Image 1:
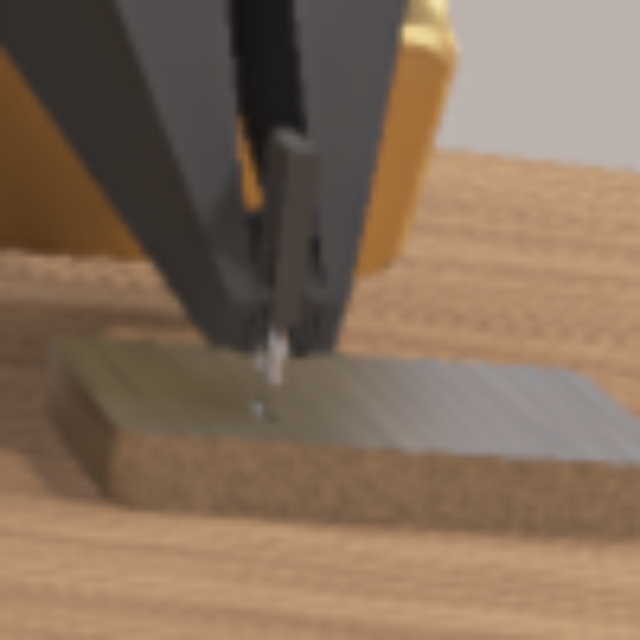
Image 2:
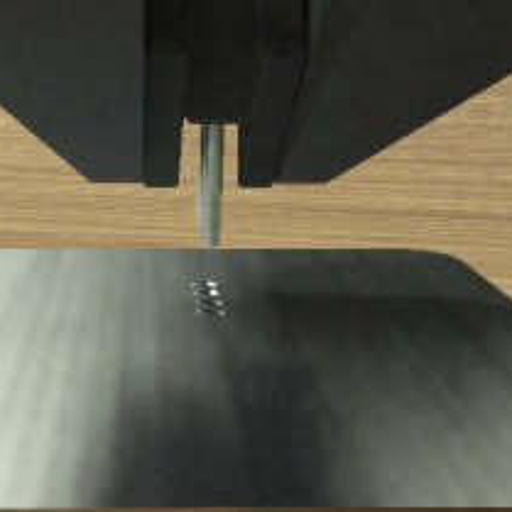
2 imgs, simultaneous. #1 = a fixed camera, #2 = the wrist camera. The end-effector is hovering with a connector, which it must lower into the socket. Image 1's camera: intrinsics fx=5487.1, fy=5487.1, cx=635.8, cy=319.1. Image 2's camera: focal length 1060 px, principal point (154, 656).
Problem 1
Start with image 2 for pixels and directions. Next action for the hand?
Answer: It's lined up and straight, so push it straight in.
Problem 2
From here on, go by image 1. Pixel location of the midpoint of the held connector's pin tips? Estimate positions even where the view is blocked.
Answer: (268, 375)
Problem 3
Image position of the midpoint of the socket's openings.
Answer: (264, 408)
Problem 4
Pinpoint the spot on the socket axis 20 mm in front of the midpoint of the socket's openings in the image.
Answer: (284, 230)
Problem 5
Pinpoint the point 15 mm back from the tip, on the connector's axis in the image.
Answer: (283, 241)
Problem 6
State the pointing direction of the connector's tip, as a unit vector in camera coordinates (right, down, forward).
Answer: [-0.12, 0.98, 0.18]
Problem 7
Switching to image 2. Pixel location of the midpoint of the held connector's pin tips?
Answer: (208, 233)
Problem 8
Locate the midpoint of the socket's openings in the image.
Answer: (206, 297)
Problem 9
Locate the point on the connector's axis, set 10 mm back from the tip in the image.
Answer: (213, 43)
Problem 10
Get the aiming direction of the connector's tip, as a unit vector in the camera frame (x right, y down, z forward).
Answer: [0.00, 0.86, 0.52]
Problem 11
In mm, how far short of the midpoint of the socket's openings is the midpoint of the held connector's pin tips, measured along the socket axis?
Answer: 3.8 mm
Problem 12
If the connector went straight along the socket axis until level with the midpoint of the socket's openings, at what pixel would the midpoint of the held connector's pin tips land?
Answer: (206, 297)
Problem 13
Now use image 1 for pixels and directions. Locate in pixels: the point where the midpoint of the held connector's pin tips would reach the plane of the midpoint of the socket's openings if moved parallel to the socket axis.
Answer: (264, 408)
